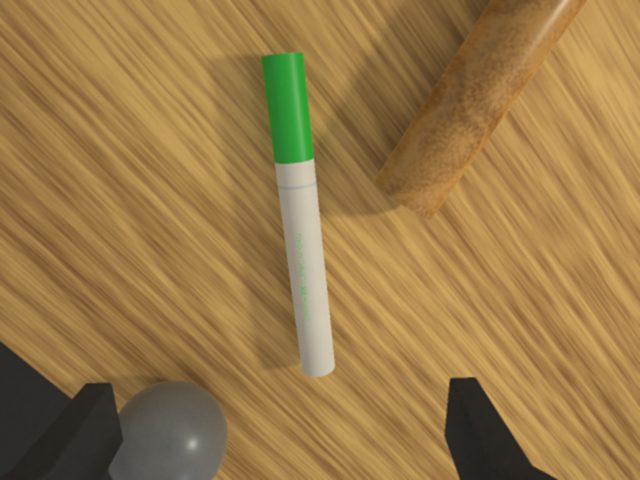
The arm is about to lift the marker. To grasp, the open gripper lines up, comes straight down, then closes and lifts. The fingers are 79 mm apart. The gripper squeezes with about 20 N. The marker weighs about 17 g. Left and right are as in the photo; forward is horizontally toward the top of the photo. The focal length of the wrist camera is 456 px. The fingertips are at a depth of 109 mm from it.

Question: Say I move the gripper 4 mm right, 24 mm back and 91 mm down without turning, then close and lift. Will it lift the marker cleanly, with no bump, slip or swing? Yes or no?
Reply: No
